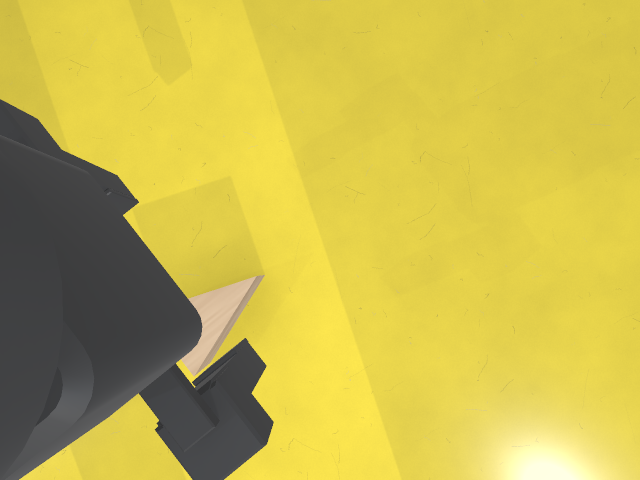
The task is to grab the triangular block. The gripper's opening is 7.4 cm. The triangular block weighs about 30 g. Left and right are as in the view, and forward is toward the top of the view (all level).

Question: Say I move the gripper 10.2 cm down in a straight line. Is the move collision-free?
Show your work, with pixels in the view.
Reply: Path of the gripper's tip: (174, 283) to (224, 278)
Height above the table: 9.6 cm to -0.6 cm
After 9.7 cm, a finger hits the table at (175, 242).
Answer: No
